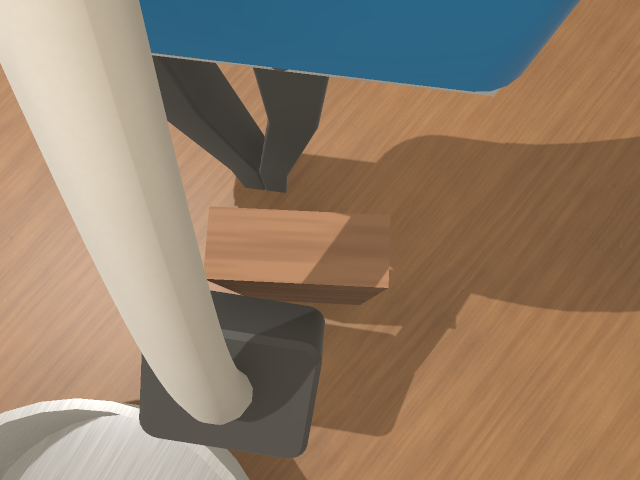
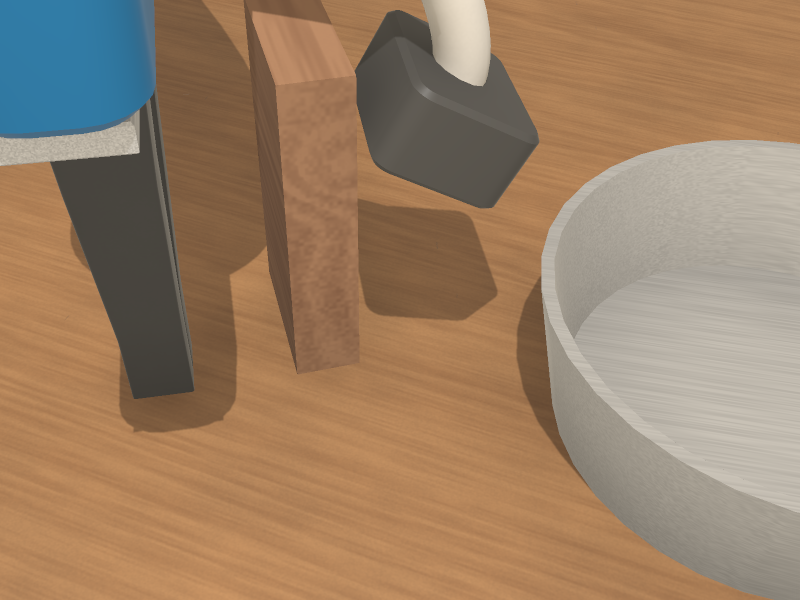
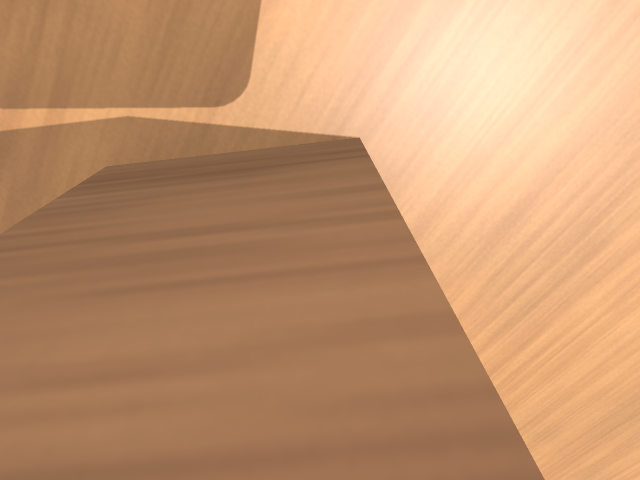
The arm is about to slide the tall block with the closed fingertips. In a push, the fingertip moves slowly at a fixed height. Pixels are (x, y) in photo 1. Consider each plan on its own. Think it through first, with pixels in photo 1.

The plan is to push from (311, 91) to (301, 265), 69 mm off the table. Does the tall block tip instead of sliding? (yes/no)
Center of mass: (304, 268)
The push is 69 mm up, and the edge of the base is 9 mm past the center of mass.
Tipping takes table friction over about 0.1, and most tables have more.
Answer: yes

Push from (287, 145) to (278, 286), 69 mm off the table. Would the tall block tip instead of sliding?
Center of mass: (304, 268)
The push is 69 mm up, and the edge of the base is 10 mm past the center of mass.
Tipping takes table friction over about 0.1, and most tables have more.
Answer: Yes.
